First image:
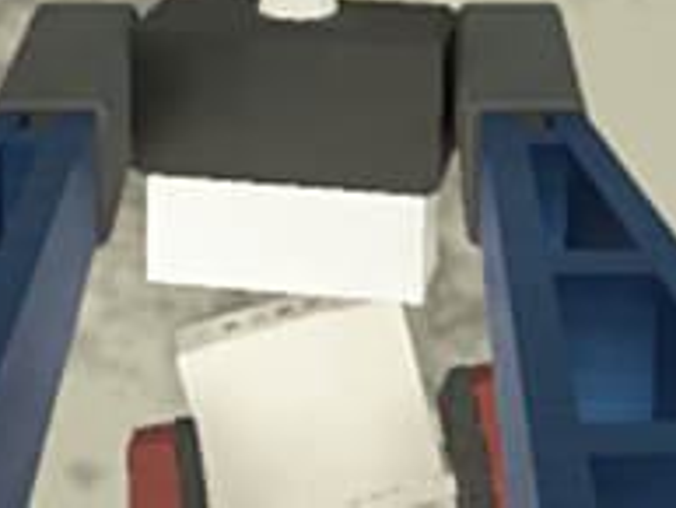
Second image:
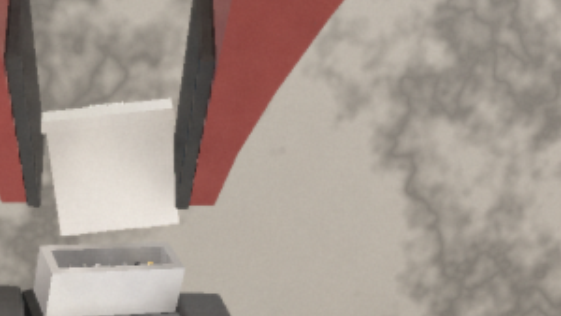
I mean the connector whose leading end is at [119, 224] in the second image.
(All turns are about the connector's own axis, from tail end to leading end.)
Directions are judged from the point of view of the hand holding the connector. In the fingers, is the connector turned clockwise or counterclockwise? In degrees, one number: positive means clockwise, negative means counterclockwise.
-1
